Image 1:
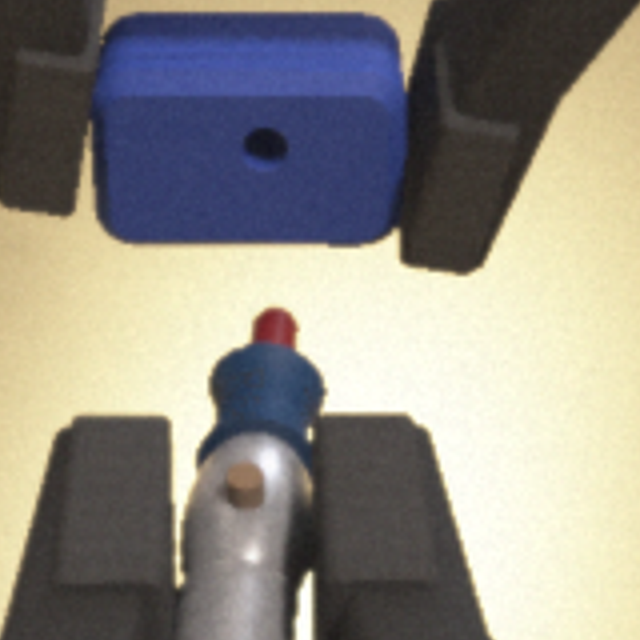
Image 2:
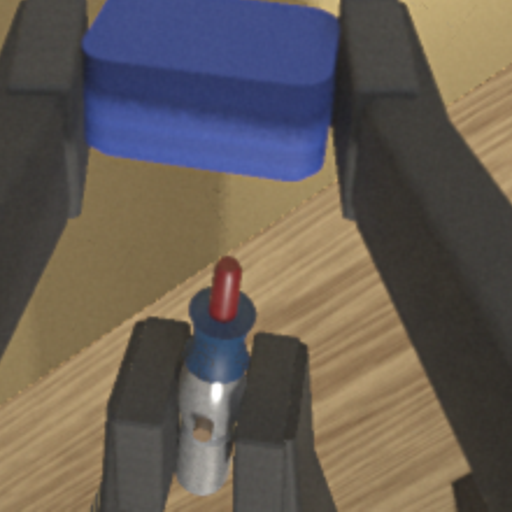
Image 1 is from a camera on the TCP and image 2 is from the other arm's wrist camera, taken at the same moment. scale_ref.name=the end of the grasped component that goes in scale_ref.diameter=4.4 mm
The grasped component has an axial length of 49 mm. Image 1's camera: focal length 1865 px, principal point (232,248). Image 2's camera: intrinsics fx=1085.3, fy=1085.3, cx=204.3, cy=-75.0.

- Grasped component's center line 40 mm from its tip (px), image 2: (205,437)
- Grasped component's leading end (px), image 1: (276,319)
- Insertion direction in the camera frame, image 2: [0.03, -0.91, -0.40]
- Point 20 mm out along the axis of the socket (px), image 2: (214,258)
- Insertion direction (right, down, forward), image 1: [0.03, -0.53, 0.85]
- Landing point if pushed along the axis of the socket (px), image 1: (279,187)
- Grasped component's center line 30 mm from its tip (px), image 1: (245,549)

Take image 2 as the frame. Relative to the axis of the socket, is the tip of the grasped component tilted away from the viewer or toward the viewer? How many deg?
Toward, 4 degrees

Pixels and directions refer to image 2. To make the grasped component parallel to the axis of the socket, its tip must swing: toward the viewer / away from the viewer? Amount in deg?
Away, 4 degrees
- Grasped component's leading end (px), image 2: (228,263)

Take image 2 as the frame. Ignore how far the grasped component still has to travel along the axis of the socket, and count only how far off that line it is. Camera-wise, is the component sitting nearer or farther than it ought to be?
farther
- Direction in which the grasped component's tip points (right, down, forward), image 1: [0.10, -0.58, 0.81]

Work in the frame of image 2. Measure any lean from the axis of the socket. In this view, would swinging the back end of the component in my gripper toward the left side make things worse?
Yes
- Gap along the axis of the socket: 24.5 mm
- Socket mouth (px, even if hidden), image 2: (219,143)
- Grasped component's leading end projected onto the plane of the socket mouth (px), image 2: (236,126)
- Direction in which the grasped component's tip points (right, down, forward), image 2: [0.09, -0.88, -0.48]
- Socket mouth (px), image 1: (264,149)
